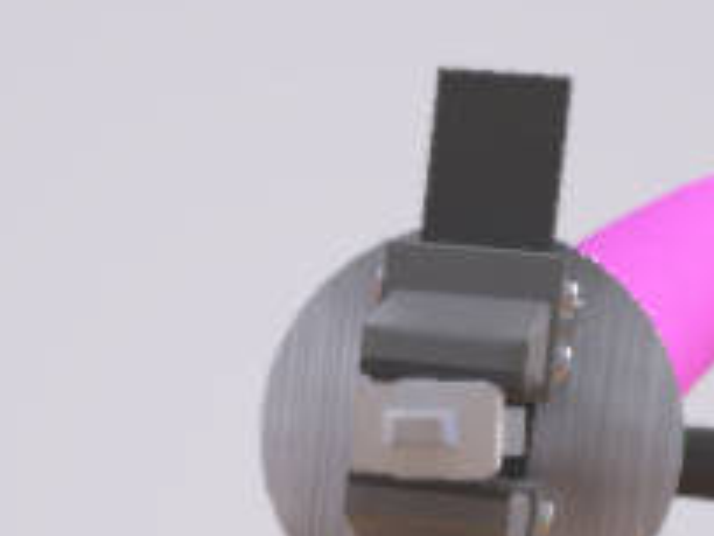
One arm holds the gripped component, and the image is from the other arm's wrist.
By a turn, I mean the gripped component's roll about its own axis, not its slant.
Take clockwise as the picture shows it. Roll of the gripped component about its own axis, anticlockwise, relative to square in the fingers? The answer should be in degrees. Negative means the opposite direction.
5
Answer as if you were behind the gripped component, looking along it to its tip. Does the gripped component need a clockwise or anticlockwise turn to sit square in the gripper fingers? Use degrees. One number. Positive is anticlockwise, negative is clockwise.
5
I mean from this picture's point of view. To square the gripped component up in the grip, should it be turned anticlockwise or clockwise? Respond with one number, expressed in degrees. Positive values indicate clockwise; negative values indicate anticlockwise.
5
